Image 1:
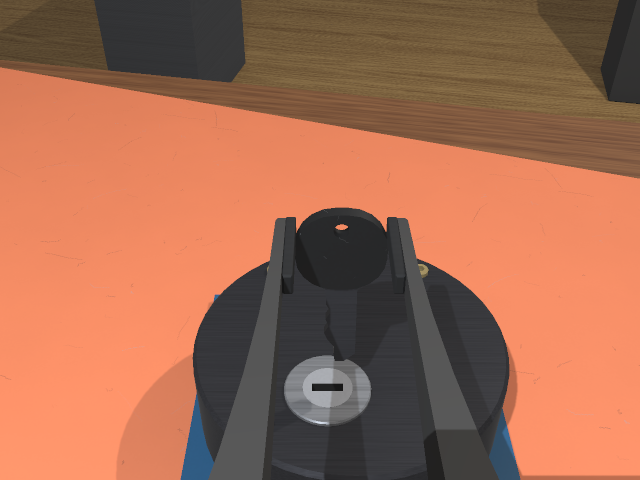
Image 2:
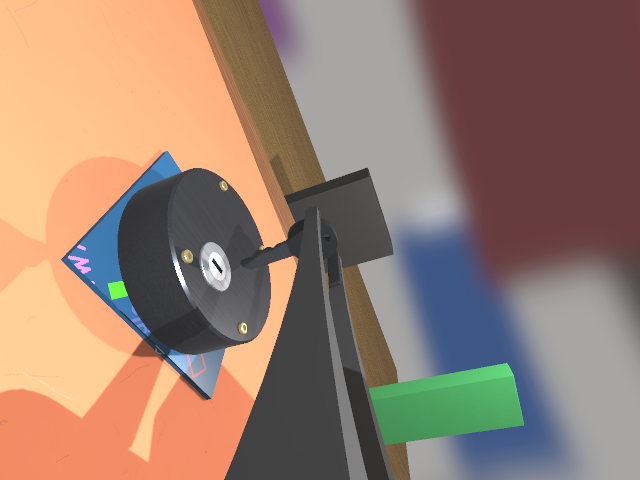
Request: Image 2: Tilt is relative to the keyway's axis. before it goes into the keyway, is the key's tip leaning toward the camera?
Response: yes
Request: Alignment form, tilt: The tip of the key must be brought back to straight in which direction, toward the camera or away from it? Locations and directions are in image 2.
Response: The tip must be brought back 1.7° away from the camera.
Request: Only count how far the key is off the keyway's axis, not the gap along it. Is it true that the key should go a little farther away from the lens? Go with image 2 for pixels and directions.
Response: No
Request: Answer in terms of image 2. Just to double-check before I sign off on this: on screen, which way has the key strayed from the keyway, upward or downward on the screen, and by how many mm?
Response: Downward, 2.3 mm
